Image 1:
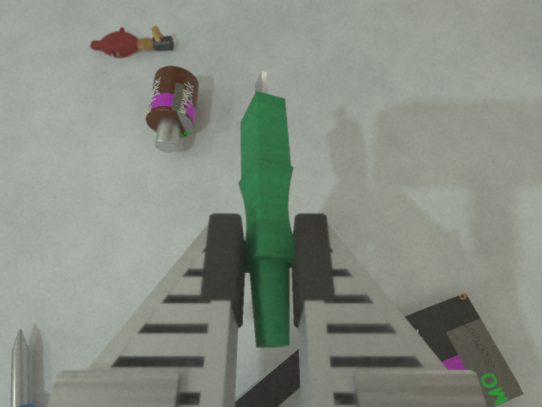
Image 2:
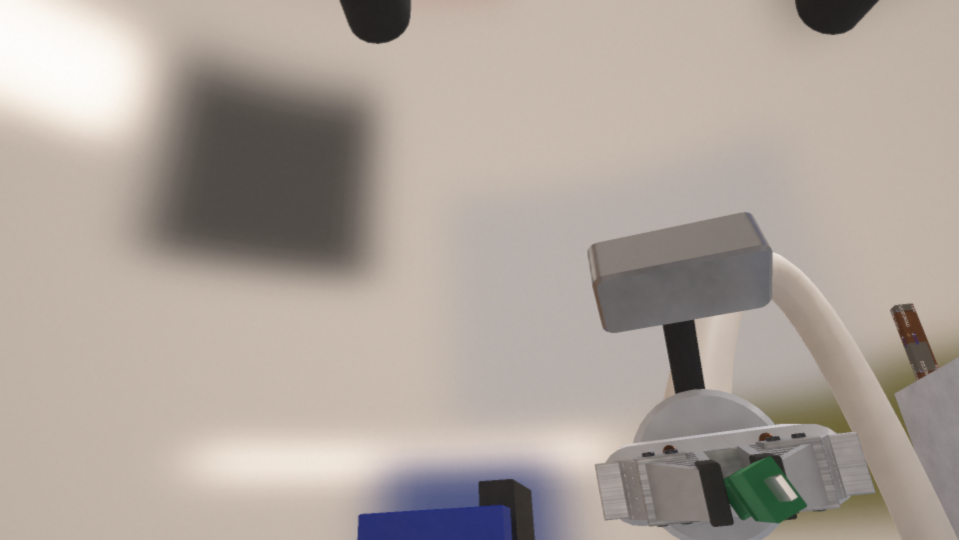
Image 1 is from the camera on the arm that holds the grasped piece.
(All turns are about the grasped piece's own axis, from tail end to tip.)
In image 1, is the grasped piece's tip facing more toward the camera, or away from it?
Away
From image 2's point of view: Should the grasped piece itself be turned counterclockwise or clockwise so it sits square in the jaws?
Clockwise
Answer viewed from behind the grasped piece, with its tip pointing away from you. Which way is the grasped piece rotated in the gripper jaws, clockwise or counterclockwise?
Clockwise
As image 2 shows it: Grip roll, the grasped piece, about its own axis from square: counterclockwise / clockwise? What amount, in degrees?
23 deg counterclockwise
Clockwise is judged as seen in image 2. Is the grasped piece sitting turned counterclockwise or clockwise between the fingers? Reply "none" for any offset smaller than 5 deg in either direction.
Counterclockwise
